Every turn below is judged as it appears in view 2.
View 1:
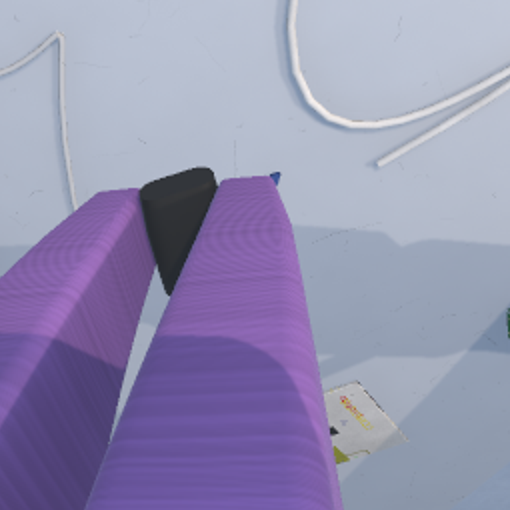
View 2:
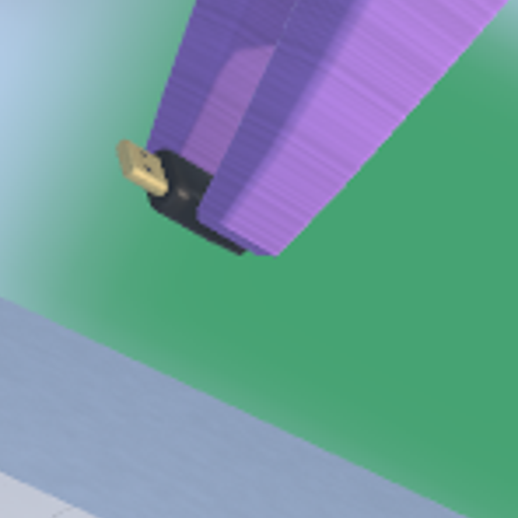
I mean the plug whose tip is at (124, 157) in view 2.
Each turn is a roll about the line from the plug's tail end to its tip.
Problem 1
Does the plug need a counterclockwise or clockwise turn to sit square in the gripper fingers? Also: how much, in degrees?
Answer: Counterclockwise, 26°
